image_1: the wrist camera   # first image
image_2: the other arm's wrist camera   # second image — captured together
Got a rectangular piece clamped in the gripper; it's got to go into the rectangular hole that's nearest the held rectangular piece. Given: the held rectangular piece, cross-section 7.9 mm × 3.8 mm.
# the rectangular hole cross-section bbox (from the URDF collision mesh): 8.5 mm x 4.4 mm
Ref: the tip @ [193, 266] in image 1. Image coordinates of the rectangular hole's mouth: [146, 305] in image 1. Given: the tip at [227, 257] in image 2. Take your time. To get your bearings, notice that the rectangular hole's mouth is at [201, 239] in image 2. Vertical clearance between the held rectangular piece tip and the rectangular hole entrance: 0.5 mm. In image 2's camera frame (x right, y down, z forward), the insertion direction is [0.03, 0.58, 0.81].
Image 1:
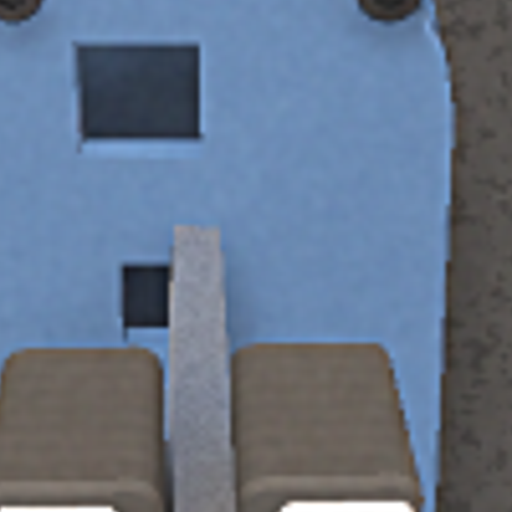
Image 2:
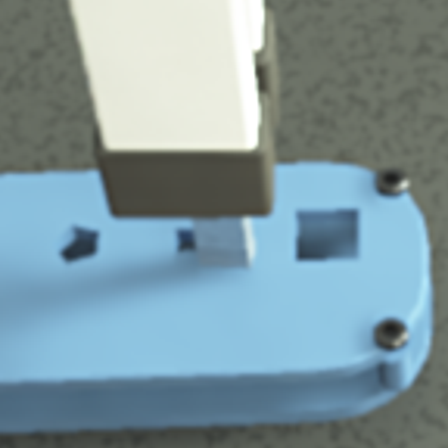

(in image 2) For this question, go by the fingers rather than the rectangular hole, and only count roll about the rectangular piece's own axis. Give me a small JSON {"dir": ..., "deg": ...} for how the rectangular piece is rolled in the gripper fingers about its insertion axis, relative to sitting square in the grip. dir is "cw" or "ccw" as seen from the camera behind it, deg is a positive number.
{"dir": "cw", "deg": 5.5}

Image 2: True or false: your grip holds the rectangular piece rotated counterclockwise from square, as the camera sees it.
False

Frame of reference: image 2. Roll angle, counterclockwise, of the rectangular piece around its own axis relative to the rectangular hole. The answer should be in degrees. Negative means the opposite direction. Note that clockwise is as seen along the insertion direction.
-5.5

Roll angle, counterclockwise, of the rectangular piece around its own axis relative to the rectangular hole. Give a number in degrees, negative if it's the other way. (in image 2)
-5.5

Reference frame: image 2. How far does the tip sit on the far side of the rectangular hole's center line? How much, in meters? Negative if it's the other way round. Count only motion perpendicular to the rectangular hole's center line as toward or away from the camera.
-0.0051

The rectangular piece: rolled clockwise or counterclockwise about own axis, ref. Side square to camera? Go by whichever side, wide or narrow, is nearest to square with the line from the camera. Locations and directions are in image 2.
Clockwise

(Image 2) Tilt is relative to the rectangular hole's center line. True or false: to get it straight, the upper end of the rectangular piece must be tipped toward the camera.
False

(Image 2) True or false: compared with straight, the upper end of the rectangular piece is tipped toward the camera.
True
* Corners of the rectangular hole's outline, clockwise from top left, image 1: [118, 262], [170, 263], [173, 347], [123, 346]
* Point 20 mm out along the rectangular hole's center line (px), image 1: [123, 450]
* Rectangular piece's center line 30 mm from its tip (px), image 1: [199, 479]
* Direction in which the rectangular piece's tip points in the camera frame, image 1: [0.01, -0.35, 0.94]
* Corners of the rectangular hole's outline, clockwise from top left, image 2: [175, 229], [229, 227], [228, 249], [173, 251]
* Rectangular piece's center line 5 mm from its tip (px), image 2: [224, 239]
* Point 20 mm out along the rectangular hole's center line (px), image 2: [181, 154]
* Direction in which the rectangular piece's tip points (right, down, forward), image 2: [-0.02, 0.52, 0.85]
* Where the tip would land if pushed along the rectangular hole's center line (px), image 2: [227, 259]
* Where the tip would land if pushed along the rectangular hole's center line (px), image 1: [194, 263]

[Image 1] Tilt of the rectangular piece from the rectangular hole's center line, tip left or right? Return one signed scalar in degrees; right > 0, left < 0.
-3.7

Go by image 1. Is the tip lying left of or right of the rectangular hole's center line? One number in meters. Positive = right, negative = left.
0.0036

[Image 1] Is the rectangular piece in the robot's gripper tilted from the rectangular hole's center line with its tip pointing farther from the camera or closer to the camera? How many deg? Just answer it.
Farther, 3.3 degrees

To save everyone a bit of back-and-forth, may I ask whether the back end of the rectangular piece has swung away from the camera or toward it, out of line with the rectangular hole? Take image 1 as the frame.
Toward
